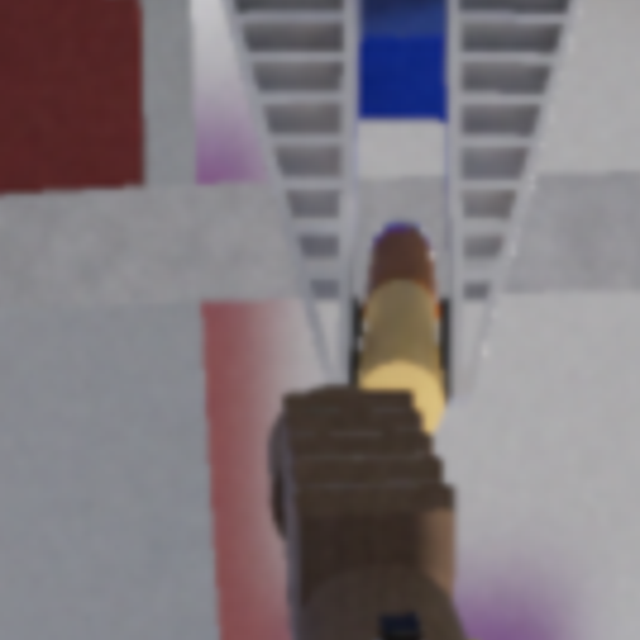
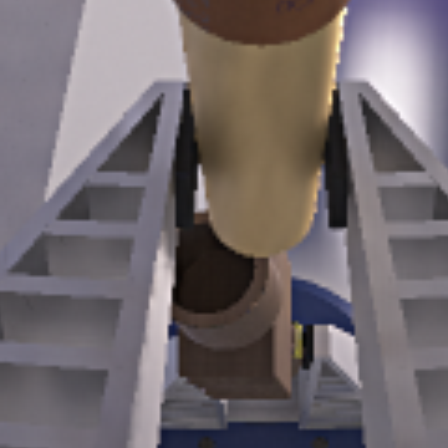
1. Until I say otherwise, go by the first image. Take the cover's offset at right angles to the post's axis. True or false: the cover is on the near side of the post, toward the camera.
True
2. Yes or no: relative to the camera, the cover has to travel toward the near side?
No
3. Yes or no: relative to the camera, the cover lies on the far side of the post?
No
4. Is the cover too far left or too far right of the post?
left
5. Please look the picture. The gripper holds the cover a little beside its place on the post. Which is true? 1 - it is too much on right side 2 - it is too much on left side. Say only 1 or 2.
2
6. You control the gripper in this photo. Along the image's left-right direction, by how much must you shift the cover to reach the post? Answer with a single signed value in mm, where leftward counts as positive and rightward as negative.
-8.6 mm
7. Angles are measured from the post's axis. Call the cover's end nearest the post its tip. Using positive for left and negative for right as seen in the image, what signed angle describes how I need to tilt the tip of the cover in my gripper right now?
-7°
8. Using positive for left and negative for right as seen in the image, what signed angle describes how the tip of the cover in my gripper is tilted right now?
7°
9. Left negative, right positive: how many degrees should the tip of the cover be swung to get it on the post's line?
7°
